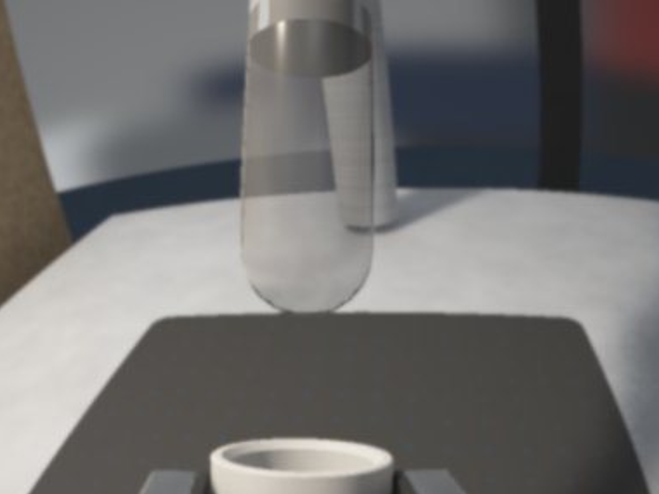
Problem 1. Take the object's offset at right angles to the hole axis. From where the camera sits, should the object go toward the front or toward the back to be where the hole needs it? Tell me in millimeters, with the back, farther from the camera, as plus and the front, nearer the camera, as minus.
-2.9 mm
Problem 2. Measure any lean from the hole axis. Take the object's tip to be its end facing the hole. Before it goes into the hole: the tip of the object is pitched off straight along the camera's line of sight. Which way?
Away from the lens
